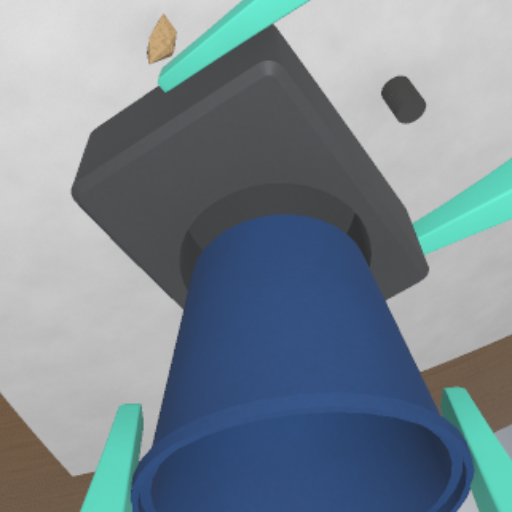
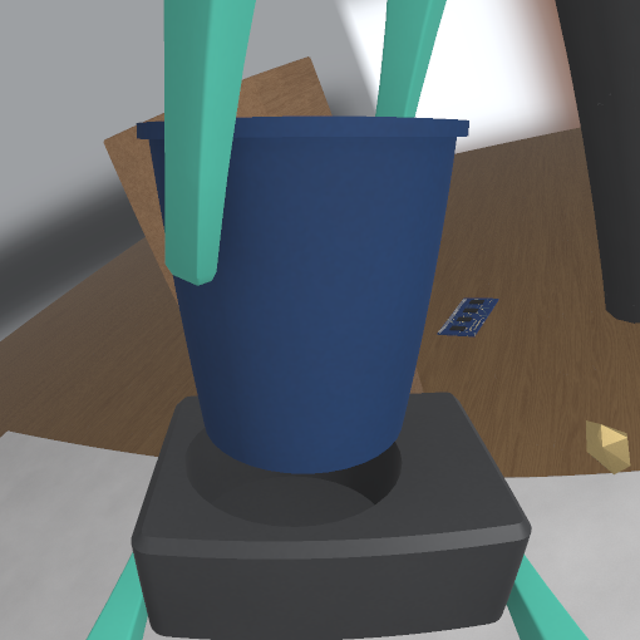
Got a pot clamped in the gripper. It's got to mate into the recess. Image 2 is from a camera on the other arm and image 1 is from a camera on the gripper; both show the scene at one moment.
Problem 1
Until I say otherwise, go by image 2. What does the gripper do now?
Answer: It's lined up and straight, so push it straight in.
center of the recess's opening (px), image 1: (276, 263)
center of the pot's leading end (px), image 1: (279, 285)
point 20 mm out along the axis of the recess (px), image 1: (283, 339)
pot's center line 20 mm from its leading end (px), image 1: (289, 370)
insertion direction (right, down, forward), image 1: [-0.04, -0.42, 0.91]
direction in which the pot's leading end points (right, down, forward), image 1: [-0.04, -0.42, 0.91]
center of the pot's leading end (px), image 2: (303, 415)
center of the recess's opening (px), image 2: (293, 455)
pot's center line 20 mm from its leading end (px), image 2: (303, 294)
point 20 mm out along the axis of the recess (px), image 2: (293, 345)
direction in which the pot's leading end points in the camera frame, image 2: [0.02, 0.97, 0.26]
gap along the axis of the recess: 8 mm
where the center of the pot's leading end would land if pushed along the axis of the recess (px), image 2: (302, 459)
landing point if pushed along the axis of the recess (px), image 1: (276, 255)

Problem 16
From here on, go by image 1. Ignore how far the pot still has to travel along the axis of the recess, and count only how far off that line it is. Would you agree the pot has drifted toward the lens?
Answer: Yes

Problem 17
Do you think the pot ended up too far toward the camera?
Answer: Yes
